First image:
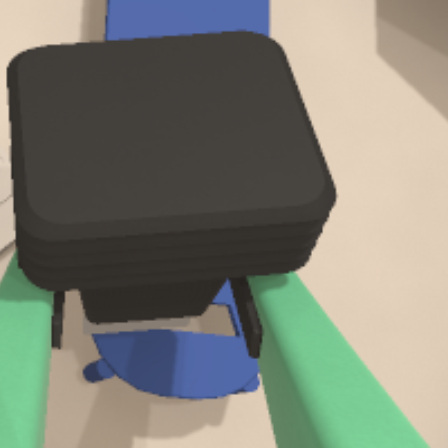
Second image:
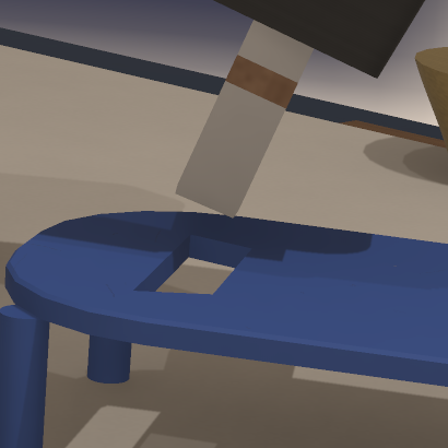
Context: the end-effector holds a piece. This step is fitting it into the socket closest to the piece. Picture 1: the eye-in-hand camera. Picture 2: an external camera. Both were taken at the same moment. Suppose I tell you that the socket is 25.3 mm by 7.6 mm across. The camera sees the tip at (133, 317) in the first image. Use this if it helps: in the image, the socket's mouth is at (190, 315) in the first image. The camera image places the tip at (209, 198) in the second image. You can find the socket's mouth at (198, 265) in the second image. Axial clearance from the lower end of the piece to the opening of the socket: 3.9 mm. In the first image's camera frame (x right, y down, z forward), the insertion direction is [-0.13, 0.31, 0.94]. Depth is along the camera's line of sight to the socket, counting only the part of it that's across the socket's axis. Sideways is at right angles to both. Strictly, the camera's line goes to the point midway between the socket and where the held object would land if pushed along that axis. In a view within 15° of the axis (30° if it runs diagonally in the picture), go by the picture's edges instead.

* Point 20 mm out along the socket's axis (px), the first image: (219, 302)
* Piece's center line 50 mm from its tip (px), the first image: (150, 191)
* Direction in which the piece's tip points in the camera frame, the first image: [0.04, 0.60, 0.80]
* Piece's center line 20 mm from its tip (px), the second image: (283, 37)
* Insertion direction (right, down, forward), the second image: [-0.11, 0.96, 0.27]
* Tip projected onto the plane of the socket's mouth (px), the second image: (206, 231)
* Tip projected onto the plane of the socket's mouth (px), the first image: (129, 319)
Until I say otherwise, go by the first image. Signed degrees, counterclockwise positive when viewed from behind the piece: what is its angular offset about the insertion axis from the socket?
+8
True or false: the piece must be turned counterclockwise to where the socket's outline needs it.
False
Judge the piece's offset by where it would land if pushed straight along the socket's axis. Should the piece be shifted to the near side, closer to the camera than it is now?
No
